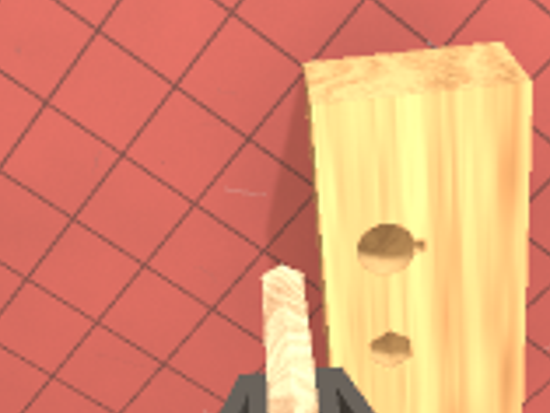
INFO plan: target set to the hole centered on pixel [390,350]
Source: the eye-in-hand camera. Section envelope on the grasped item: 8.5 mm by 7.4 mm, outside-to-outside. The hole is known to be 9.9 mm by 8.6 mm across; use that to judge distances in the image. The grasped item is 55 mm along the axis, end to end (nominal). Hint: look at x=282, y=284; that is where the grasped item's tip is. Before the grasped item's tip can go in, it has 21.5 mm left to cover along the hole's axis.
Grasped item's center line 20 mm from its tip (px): x=287, y=344
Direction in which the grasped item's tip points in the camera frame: [0.00, -0.49, 0.87]
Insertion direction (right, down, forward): [0.00, -0.49, 0.87]
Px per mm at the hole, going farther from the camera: 3.9
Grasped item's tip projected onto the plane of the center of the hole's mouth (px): x=278, y=231
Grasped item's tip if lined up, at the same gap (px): x=405, y=411
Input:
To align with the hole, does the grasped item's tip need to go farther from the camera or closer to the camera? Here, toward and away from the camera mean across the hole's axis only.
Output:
Farther
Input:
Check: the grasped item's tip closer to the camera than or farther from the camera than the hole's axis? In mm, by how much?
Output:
32.9 mm closer
